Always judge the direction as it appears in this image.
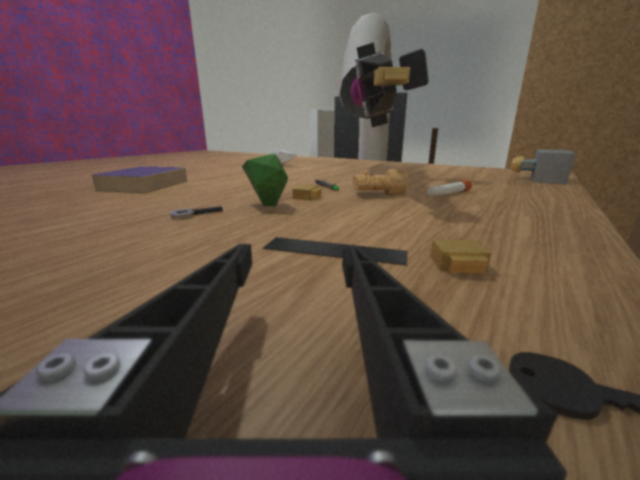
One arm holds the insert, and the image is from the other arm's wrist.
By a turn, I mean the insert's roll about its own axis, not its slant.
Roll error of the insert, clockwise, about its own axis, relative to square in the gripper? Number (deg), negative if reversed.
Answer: 15
